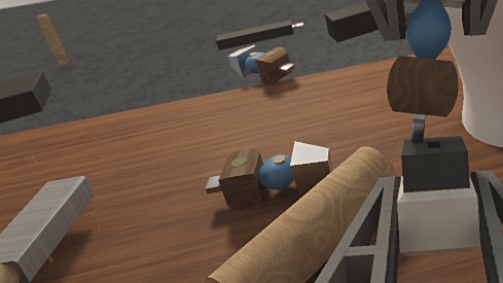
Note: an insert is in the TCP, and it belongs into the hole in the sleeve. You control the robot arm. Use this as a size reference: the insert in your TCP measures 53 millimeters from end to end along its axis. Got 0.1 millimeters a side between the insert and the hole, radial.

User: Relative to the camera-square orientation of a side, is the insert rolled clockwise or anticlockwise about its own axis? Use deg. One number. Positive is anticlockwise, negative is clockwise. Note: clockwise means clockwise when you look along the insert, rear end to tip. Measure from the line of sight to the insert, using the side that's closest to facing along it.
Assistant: 0
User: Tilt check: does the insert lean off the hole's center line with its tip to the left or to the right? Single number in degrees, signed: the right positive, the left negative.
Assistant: -10
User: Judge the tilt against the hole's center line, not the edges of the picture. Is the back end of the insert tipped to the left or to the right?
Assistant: right
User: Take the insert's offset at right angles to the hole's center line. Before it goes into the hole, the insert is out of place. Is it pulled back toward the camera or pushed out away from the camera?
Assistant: Pushed out
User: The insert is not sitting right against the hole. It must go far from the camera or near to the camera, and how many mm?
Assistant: Near to the camera, by 4.7 mm.
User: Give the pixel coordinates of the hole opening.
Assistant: (433, 144)
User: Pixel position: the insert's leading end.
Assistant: (416, 140)
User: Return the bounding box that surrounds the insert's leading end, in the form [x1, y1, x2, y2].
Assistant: [410, 137, 423, 143]
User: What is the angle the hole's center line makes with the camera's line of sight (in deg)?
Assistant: 79 degrees
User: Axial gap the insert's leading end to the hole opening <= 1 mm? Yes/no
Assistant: Yes
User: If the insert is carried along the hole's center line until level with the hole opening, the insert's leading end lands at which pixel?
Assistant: (417, 142)
